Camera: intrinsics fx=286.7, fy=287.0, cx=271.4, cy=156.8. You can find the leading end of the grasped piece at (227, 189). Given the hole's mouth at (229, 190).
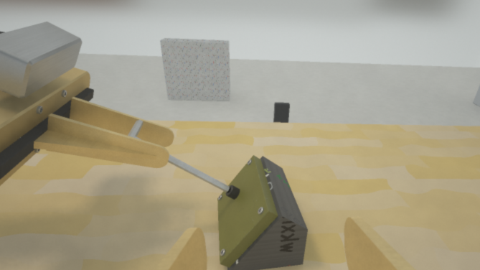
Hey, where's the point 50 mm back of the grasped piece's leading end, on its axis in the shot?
(171, 159)

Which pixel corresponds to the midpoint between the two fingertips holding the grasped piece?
(171, 148)

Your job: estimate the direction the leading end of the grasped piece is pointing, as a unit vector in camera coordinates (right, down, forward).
[0.76, 0.48, 0.43]

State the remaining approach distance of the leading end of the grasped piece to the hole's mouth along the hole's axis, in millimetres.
1.1 mm

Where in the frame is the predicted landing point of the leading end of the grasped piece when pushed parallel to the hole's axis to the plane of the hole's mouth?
(229, 190)

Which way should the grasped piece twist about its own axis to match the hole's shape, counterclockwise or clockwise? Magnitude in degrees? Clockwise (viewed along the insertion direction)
Hard to tell from this view: somewhere between 21° clockwise and 48° counterclockwise. A closer look or another angle would help.

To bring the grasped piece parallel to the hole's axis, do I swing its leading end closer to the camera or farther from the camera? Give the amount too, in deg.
0°
